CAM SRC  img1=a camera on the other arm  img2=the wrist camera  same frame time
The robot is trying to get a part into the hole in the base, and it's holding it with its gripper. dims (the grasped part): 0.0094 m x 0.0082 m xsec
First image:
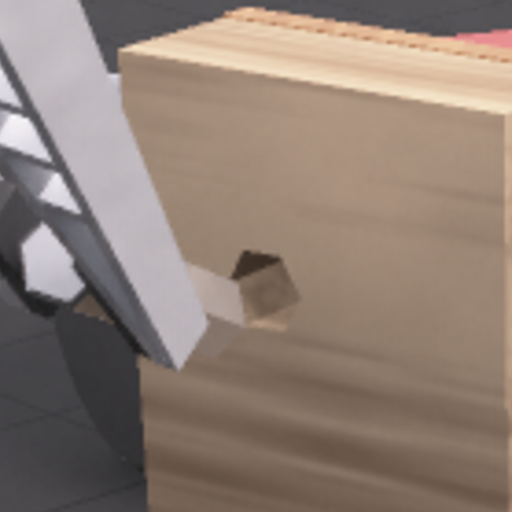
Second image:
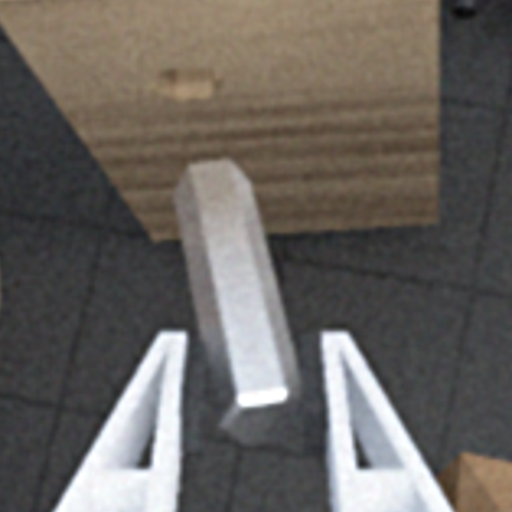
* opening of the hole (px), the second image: [187, 84]
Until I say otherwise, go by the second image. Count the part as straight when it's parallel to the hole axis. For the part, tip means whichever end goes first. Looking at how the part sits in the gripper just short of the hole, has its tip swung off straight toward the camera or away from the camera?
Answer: Its tip has swung 27.6° away from the camera.
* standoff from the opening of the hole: 14.1 mm
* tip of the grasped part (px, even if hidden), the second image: [210, 184]
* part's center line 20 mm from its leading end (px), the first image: [132, 286]
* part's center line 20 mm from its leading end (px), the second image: [237, 304]
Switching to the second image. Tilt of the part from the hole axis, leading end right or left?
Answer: left
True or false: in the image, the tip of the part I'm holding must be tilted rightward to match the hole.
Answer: True
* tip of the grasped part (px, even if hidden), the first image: [208, 315]
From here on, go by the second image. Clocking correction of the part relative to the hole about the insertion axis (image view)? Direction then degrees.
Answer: CCW 8.5 deg
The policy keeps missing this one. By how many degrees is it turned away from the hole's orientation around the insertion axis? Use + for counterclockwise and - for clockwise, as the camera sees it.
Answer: -8.5°
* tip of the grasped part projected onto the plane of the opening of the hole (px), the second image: [210, 76]
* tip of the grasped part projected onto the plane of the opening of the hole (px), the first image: [287, 281]
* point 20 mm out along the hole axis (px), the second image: [188, 237]
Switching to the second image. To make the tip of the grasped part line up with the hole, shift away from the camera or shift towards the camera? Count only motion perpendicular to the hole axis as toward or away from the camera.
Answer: away
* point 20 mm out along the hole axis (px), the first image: [149, 339]
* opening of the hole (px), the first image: [263, 291]
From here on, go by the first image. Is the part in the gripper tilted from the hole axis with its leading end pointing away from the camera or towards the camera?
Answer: away
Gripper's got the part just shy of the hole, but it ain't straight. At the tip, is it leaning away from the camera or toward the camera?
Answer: Away
